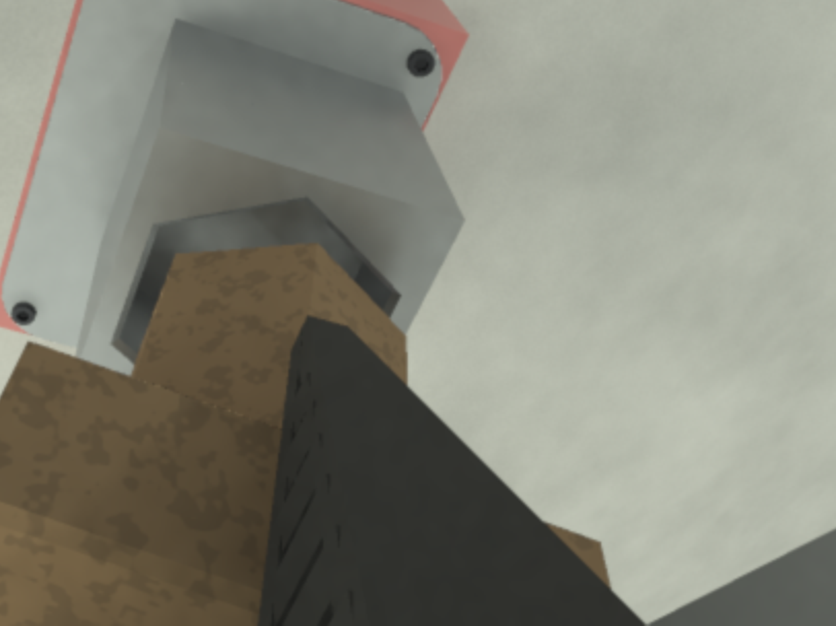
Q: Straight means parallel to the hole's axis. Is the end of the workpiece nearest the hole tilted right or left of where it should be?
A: right

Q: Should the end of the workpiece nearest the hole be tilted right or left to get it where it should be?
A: left

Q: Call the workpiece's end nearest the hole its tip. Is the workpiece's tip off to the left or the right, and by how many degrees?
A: The right, 10°

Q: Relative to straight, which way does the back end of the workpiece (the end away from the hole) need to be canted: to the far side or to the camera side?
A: Camera side

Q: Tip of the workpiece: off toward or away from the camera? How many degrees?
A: Toward, 4°

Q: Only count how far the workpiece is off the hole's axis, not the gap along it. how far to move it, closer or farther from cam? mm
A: closer, 0.7 mm

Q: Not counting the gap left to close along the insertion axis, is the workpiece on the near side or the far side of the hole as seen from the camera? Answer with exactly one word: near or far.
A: far

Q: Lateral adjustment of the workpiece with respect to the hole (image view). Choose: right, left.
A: Left

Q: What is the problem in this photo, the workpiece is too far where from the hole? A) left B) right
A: B

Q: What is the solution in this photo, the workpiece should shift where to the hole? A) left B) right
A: A
